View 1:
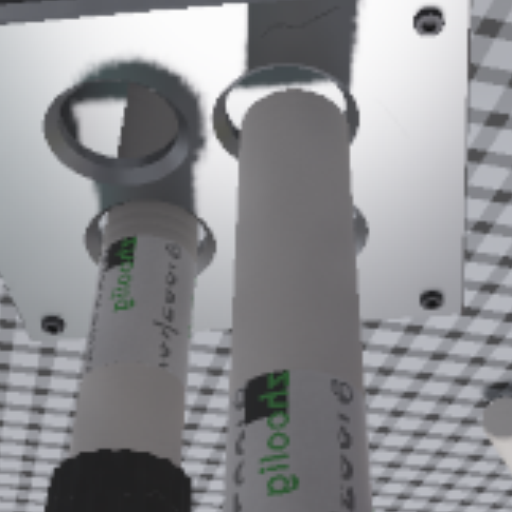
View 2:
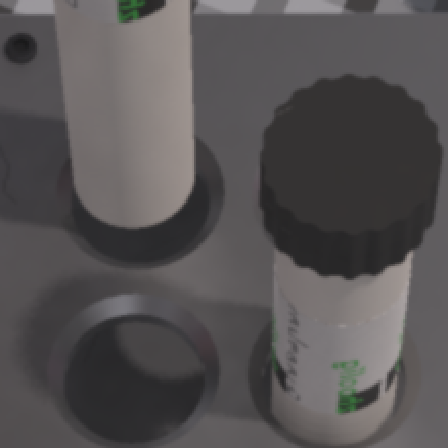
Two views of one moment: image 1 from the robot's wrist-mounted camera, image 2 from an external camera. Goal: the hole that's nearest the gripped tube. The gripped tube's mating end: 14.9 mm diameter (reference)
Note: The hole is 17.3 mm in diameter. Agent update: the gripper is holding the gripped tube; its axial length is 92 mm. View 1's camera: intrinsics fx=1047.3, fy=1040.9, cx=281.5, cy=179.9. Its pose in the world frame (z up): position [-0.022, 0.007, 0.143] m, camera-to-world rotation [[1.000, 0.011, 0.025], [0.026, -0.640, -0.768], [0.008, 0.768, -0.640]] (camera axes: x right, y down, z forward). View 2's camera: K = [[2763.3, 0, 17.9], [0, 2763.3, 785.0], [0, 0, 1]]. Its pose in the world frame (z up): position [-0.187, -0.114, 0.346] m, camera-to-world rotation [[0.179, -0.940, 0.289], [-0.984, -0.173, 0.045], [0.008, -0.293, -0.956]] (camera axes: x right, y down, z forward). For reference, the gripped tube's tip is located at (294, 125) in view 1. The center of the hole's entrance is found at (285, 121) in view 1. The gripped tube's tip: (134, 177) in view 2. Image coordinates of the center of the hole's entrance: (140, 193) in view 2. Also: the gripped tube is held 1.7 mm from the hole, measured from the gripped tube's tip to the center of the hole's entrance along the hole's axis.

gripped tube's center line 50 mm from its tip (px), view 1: (297, 443)
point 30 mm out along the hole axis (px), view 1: (286, 288)
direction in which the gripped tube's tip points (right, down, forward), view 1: [0.00, -0.71, 0.70]
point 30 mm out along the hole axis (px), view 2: (131, 60)
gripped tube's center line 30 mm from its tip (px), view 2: (124, 43)
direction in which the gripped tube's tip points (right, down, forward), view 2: [0.08, 0.30, 0.95]
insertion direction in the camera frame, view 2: [0.08, 0.30, 0.95]
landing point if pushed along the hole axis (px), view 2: (134, 184)
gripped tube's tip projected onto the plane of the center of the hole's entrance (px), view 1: (293, 117)
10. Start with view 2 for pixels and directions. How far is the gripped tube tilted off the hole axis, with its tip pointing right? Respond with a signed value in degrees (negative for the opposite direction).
0
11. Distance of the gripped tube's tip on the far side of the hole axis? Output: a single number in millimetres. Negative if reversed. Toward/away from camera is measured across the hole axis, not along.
1.3
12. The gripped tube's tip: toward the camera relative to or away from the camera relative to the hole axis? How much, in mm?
away, 1.3 mm
